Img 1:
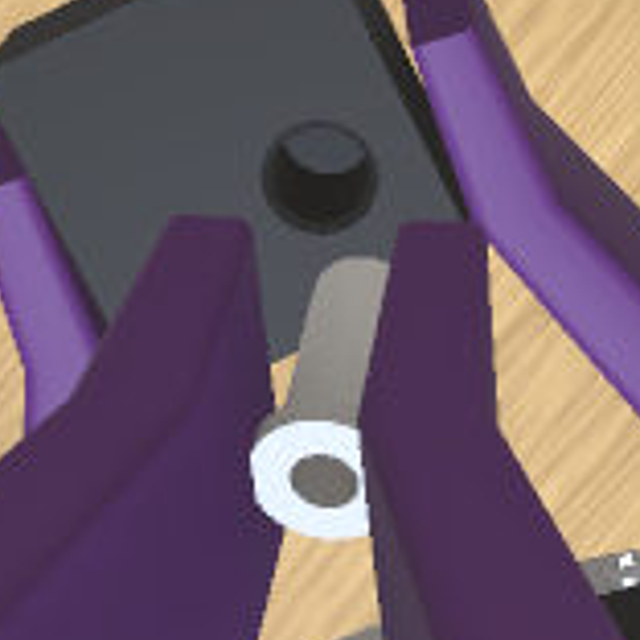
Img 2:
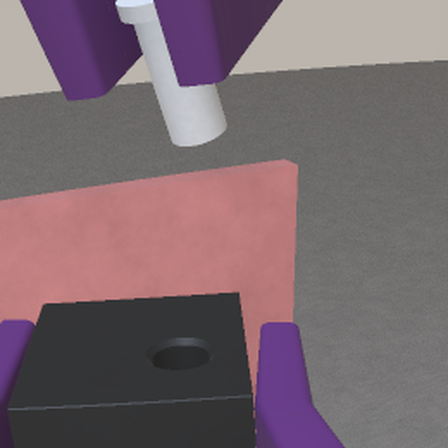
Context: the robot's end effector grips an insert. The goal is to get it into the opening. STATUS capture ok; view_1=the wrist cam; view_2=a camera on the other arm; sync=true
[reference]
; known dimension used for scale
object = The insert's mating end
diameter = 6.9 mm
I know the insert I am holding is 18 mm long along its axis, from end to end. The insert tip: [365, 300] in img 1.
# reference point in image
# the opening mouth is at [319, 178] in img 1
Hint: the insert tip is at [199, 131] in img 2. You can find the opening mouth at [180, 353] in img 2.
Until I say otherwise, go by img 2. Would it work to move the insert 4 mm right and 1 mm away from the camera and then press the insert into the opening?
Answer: No. That move goes the wrong way. Swing the insert's back end 13 deg right and 12 deg away from the camera, pivoting on its tip. Move the insert 4 mm left and 1 mm away from the camera. Then push it straight in.
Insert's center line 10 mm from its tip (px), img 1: [343, 394]
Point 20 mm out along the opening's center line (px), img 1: [306, 260]
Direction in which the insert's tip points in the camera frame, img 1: [0.01, -0.48, 0.88]
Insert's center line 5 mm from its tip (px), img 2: [187, 94]
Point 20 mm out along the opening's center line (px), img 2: [168, 208]
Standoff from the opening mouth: 30 mm
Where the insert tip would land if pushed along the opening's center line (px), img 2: [213, 356]
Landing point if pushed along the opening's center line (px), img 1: [375, 170]
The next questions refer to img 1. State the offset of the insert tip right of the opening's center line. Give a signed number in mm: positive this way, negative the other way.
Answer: 4
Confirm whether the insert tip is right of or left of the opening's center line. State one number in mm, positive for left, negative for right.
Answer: -4
